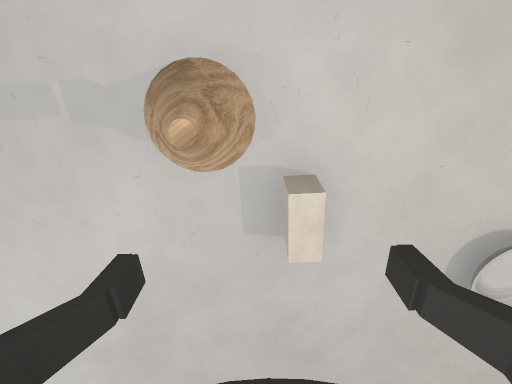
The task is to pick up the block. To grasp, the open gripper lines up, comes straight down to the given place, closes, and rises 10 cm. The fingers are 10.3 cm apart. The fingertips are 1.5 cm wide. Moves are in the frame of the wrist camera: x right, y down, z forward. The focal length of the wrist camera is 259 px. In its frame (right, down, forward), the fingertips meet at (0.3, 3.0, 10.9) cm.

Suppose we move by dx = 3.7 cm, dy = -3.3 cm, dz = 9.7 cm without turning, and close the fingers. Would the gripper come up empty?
No.

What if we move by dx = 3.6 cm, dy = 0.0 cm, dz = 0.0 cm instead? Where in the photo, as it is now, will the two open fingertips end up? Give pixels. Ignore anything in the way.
(227, 267) and (473, 259)

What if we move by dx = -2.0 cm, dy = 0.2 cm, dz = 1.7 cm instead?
(117, 262) and (328, 255)

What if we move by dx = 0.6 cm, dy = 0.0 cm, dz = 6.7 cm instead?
(193, 239) and (345, 234)

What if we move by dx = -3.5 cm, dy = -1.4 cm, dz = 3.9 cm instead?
(111, 223) and (290, 216)

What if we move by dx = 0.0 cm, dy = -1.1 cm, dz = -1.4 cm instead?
(125, 248) and (407, 238)

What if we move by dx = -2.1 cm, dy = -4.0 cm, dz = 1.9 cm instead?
(117, 175) and (325, 167)

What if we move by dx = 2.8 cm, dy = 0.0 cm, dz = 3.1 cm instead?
(219, 251) and (409, 244)
